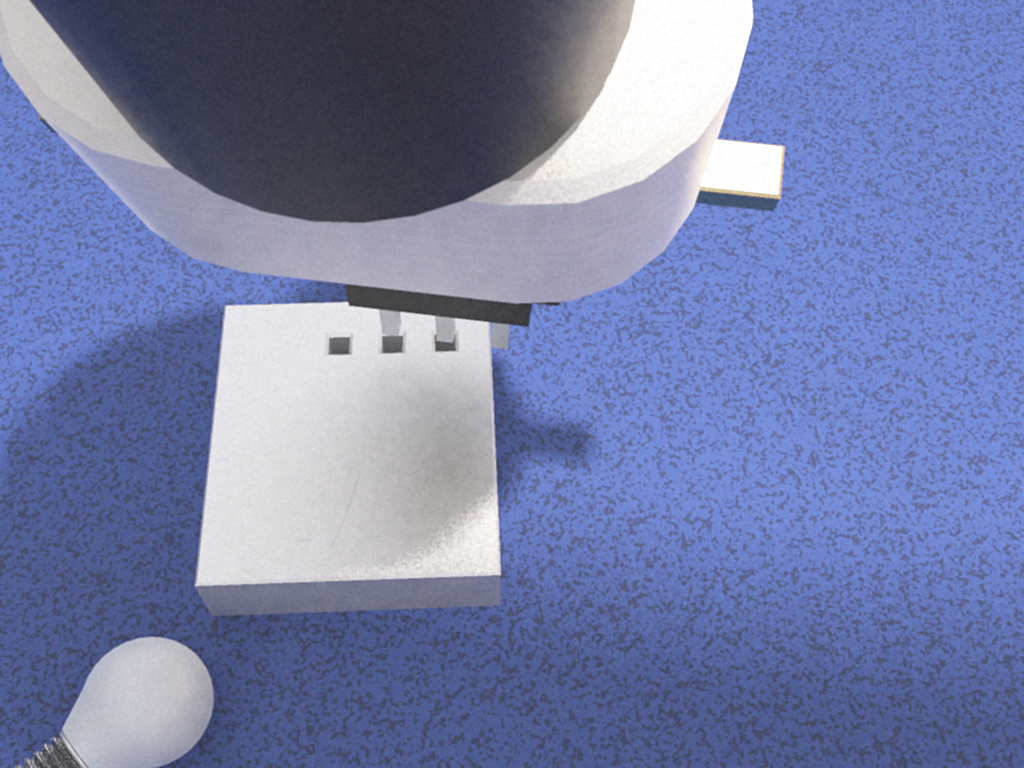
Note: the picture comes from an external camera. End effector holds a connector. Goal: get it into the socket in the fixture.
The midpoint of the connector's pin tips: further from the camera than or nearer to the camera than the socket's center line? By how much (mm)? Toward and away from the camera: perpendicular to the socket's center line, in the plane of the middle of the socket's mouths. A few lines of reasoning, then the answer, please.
Bottom at [446, 334], socket at [392, 342]
Gap along the axis ≈ 9.2 mm
Pushed straight in, it lands at [447, 358]
Its miss has a component of 20.8 px nearer to the camera
Scale that way ≈ 3.69 px/mm
Offset = 20.8 / 3.69 = 5.6 mm
Answer: 5.6 mm nearer

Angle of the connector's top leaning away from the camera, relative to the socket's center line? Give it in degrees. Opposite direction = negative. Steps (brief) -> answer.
If it were straight, the connector would be seen about 34° from end-on
It's seen about 34° from end-on
Its top leans 34 - 34 = 0°
Answer: 0

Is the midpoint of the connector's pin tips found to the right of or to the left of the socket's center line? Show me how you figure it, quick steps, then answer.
Bottom at [446, 334], socket at [392, 342]
Gap along the axis ≈ 9.2 mm
Pushed straight in, it lands at [447, 358]
Its miss has a component of 53.7 px to the right
Scale that way ≈ 4.44 px/mm
Offset = 53.7 / 4.44 = 12.1 mm
Answer: Right

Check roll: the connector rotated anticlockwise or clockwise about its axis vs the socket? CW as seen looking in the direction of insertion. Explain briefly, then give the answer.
Across its bottom, its midline runs from [383, 327] to [508, 342]
Matched to the socket, that would run from [382, 336] to [509, 333]
So it's rolled about 10° clockwise
Answer: Clockwise
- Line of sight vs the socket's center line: 34°
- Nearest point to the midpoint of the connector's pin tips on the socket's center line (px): [388, 318]
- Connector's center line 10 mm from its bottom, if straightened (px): [444, 308]
